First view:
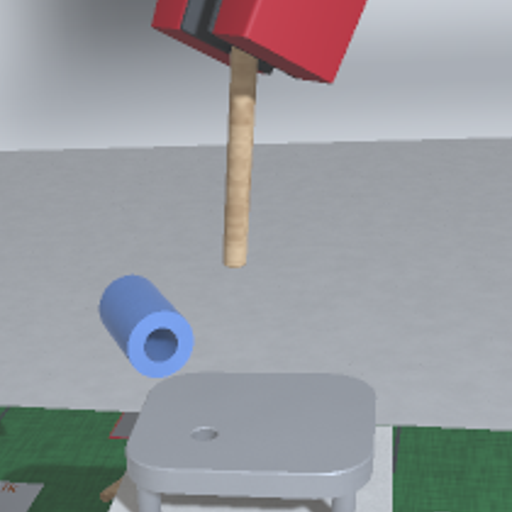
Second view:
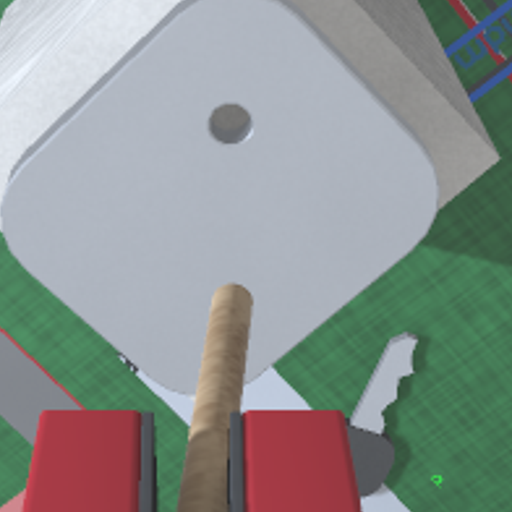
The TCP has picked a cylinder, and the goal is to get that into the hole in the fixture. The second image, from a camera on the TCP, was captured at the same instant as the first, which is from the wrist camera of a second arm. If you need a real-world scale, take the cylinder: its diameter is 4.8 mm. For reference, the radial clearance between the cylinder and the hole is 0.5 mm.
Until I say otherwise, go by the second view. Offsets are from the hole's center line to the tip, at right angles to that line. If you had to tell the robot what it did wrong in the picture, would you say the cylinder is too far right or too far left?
I'd say it's too far left.
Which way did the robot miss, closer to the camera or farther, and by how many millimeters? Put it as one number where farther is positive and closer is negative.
+8.6 mm
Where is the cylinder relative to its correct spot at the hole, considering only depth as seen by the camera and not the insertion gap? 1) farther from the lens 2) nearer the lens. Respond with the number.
1
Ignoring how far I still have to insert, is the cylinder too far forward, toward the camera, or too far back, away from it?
It's too far back.
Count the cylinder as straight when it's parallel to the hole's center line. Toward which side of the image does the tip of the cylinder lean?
Right
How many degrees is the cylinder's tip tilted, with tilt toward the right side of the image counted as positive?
5°
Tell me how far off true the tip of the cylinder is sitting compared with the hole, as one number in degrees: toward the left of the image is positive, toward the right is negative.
-5°
